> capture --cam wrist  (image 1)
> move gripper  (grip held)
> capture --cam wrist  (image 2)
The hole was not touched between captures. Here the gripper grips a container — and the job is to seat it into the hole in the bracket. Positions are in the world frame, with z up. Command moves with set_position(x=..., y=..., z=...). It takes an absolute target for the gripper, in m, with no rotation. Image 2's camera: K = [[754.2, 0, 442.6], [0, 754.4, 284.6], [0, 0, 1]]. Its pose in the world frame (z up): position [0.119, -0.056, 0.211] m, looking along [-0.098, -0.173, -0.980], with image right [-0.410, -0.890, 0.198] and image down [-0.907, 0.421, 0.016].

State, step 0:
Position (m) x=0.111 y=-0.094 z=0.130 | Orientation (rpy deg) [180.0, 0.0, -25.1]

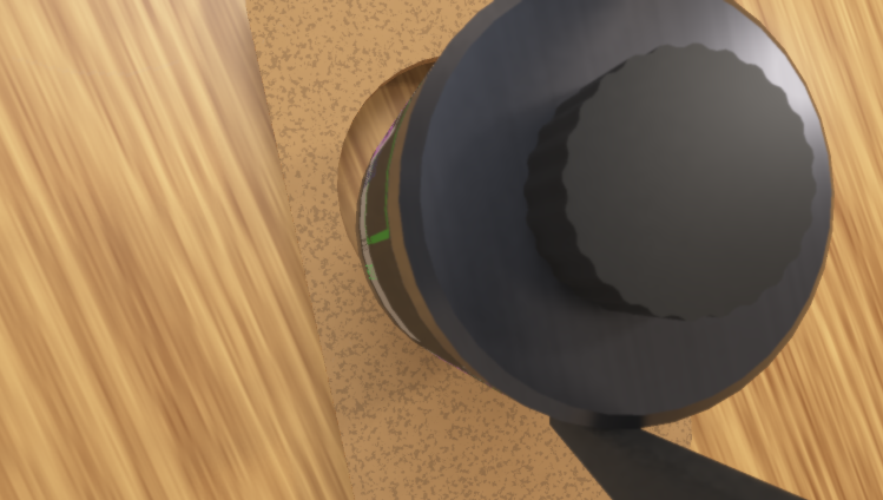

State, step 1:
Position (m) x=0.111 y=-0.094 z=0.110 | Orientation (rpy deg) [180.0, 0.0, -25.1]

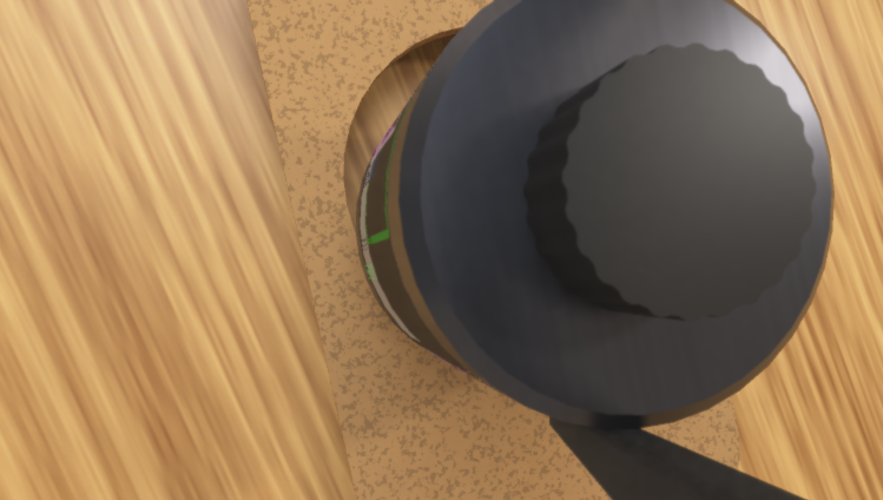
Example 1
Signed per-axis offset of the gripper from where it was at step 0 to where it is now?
x=0.000 y=0.000 z=-0.020
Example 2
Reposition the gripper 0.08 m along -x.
set_position(x=0.031, y=-0.094, z=0.110)
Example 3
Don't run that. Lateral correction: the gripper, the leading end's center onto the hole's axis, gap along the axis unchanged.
set_position(x=0.120, y=-0.100, z=0.110)
